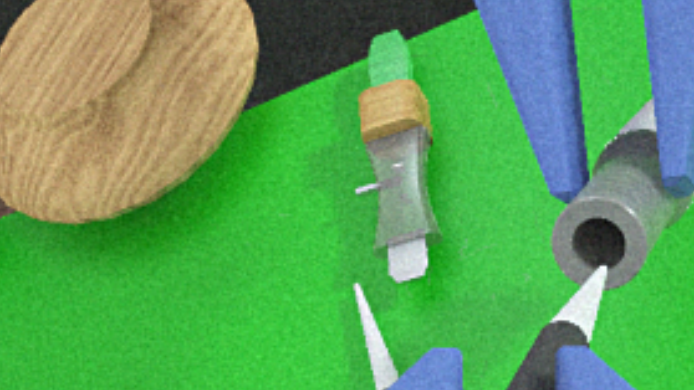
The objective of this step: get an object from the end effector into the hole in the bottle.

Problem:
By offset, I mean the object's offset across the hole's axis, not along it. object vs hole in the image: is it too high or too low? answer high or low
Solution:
low

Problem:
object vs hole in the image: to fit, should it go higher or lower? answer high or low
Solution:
high

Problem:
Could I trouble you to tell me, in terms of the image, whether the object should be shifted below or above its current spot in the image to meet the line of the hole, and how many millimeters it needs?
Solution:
Above, 3.3 mm

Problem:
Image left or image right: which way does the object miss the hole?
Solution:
Image right

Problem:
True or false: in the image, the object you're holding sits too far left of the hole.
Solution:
False

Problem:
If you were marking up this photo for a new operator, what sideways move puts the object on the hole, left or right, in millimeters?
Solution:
Left, 1.2 mm
